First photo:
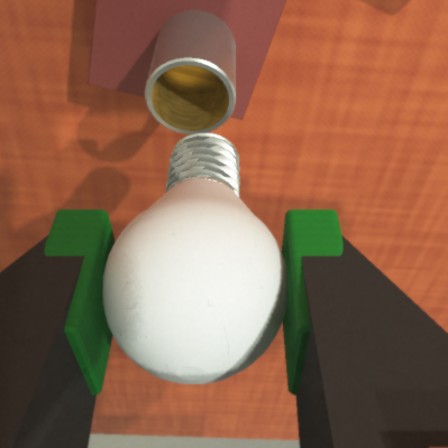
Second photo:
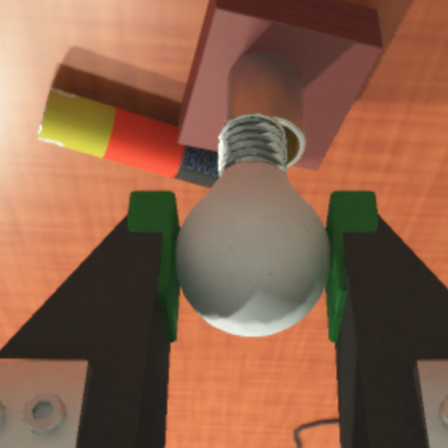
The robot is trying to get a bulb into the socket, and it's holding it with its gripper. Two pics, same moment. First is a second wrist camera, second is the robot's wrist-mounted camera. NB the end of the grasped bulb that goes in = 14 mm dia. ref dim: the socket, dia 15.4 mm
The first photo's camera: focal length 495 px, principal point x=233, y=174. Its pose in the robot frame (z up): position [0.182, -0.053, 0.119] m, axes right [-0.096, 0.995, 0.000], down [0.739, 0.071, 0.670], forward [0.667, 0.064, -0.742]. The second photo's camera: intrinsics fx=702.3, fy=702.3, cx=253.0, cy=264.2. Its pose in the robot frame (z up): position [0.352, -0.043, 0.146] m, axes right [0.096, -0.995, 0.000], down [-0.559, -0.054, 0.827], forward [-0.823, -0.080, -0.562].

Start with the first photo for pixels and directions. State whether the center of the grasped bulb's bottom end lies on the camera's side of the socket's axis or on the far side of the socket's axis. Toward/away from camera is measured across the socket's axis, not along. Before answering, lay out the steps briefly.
The first photo: leading end at x=205, y=157, socket at x=190, y=99
The second photo: leading end at x=252, y=135, socket at x=265, y=146
Let g be the gap along the axis, d the offset away from the first photo's camera, and s the offset to the right in the first photo
s ≈ 4.0 mm
In the first photo it looks 11.1 mm out along the axis: 0.56 g + 0.83 d - 0.03 s = 11.1
In the second photo it looks -2.4 mm out along the axis: 0.72 g - 0.68 d - 0.1 s = -2.4
Solving: g = 6.1 mm, d = 9.4 mm
So: far side
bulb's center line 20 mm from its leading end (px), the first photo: x=200, y=232
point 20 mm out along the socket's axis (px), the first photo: x=182, y=166
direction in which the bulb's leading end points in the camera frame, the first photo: [0.00, -0.67, 0.74]
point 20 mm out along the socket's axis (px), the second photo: x=266, y=217
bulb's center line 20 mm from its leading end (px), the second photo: x=252, y=211
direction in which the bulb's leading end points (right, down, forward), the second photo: [0.00, -0.83, 0.56]
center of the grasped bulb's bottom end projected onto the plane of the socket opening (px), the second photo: x=252, y=114
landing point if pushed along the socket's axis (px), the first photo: x=206, y=138

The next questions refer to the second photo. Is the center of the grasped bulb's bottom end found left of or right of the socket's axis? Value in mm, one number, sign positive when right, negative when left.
-2.7

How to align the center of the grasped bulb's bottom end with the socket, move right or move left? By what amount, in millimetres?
2.7 mm right
